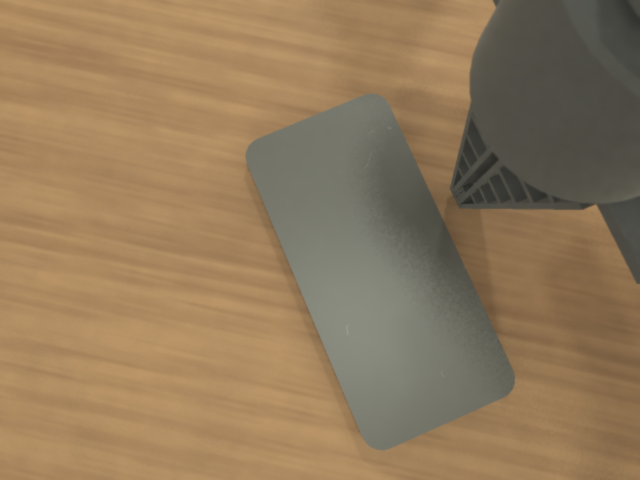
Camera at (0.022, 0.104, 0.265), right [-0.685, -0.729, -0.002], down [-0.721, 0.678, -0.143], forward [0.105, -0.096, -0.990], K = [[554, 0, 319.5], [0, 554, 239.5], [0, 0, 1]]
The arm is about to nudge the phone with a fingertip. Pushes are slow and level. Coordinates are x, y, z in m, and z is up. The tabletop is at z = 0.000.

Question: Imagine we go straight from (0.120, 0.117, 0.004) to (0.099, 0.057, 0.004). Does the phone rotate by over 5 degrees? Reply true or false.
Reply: true
